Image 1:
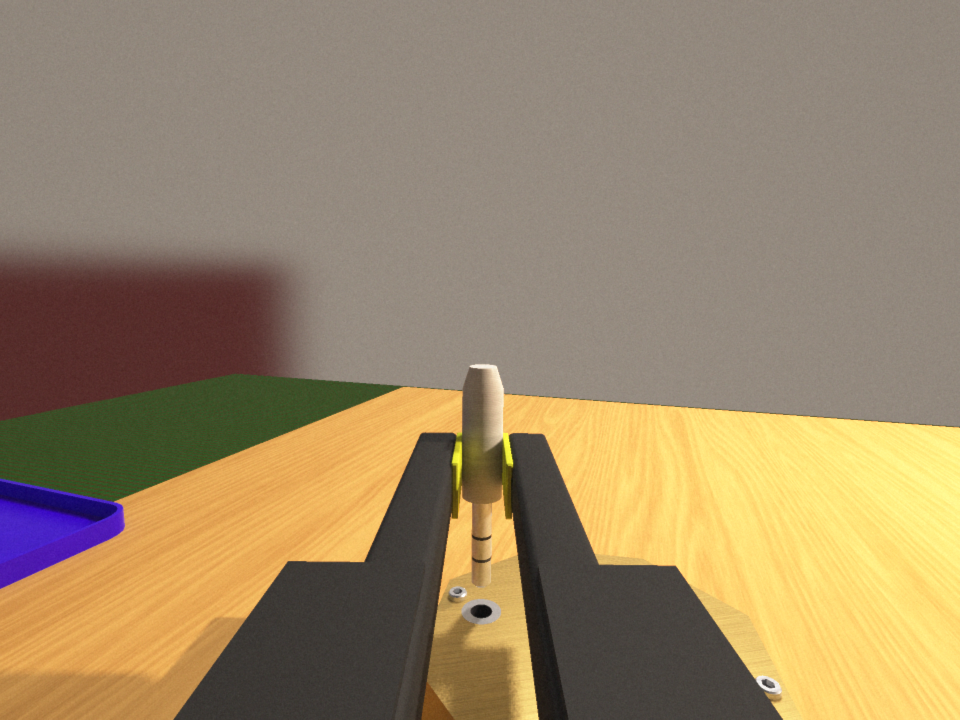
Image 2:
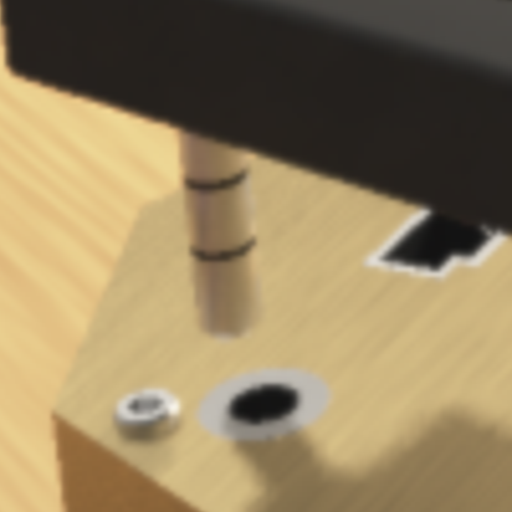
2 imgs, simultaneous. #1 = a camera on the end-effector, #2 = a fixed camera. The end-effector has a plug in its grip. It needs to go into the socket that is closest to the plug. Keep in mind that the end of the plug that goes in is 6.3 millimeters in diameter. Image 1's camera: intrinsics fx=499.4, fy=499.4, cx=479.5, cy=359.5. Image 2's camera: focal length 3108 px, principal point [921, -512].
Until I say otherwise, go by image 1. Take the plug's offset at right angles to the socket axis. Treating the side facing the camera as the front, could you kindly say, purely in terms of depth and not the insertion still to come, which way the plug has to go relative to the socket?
Toward the front
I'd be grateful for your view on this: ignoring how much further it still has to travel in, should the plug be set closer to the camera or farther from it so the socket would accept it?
closer
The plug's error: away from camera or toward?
Away from the camera.
